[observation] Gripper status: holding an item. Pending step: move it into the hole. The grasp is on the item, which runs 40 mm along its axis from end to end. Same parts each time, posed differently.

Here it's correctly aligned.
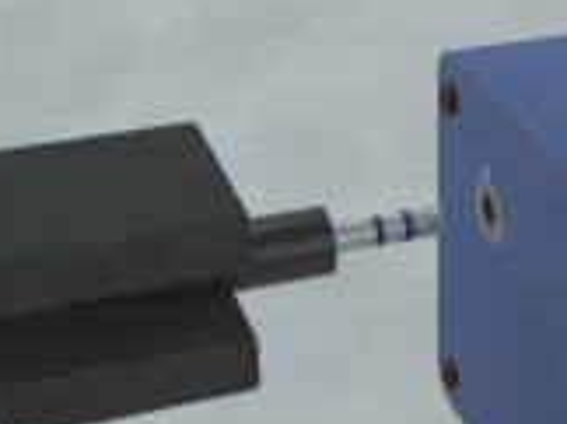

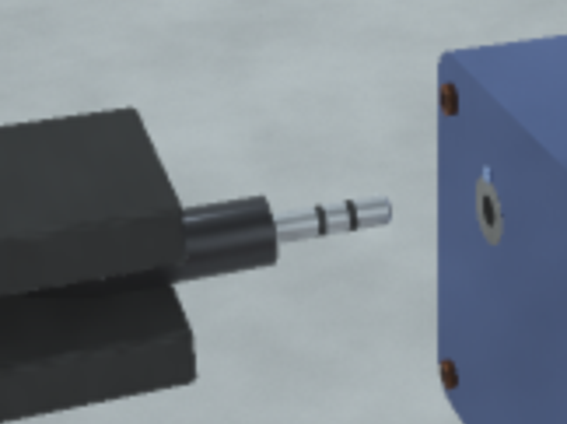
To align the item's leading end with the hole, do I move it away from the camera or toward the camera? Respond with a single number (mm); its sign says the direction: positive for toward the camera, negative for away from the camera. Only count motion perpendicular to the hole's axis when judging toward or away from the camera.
-1.3

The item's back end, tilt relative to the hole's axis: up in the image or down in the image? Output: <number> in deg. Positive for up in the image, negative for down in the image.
0
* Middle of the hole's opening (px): (488, 210)

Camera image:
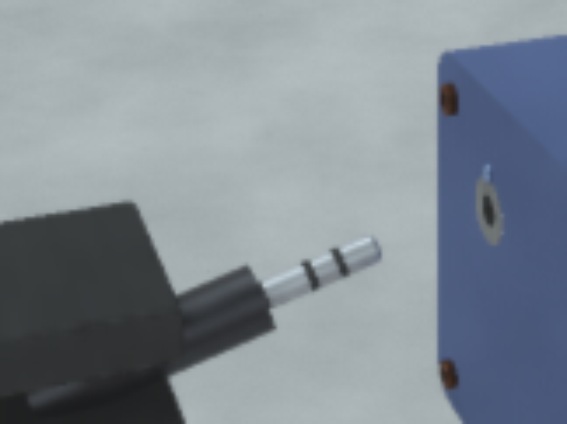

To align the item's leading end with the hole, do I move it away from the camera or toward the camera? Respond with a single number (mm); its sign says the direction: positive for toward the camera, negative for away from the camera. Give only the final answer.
-2.2

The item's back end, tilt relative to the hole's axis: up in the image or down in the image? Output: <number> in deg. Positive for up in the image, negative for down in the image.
-13
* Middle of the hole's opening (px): (488, 210)

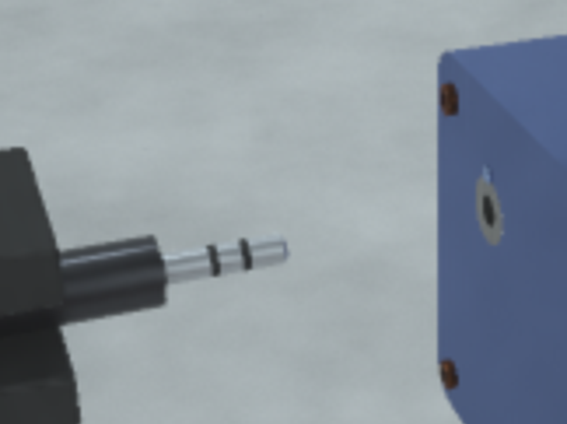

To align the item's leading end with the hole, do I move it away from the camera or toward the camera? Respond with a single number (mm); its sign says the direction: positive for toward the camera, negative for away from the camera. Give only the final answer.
0.0

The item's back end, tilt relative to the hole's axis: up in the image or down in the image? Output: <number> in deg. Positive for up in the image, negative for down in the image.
0
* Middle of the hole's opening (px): (488, 210)

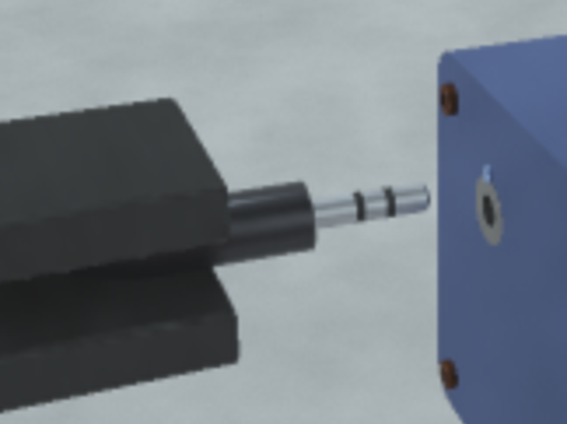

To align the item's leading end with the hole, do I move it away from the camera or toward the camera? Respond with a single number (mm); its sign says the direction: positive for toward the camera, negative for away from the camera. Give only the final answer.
-1.5

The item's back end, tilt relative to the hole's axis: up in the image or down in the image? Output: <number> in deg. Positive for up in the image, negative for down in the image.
1
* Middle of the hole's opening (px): (488, 210)

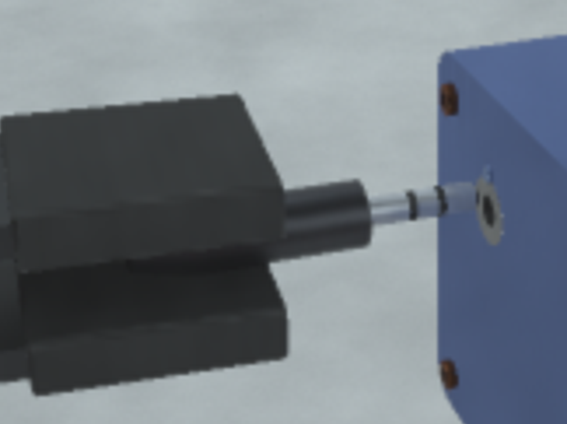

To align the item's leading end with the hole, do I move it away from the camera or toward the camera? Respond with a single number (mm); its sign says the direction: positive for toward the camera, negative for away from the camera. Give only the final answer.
0.8

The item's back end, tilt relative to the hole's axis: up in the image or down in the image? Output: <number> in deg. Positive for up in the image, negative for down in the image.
1
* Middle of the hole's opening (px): (488, 210)

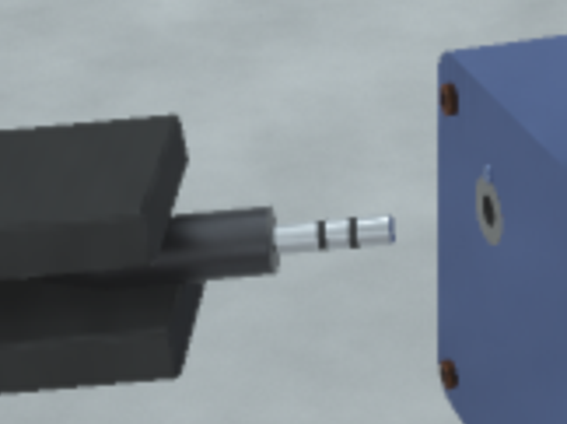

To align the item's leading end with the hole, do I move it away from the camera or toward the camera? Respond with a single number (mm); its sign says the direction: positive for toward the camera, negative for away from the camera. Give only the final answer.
0.0

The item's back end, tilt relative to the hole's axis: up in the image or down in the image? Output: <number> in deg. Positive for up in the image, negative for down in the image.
5
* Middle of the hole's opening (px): (488, 210)

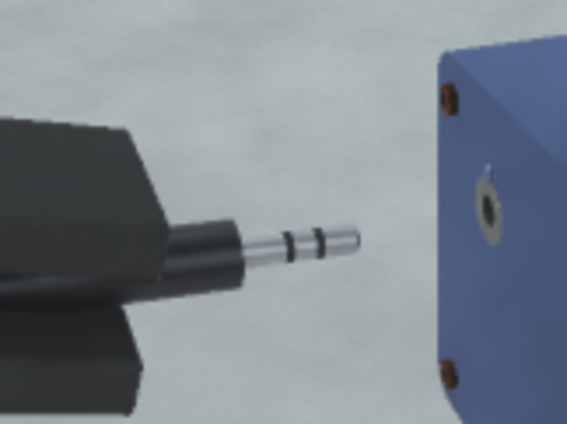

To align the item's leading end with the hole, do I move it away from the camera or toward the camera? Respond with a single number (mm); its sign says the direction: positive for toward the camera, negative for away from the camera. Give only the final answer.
1.1

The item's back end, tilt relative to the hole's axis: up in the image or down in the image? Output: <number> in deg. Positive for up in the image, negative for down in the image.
3
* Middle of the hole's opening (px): (488, 210)
